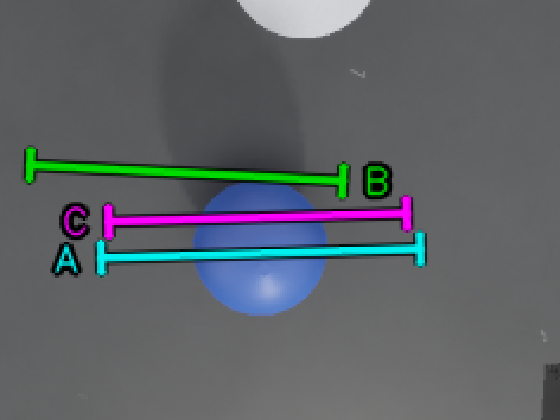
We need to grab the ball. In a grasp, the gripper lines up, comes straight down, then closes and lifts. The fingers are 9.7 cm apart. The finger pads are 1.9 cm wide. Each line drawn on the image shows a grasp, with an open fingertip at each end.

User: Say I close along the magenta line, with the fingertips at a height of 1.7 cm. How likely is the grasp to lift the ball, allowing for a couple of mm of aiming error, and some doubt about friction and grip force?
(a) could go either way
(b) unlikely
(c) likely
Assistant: c
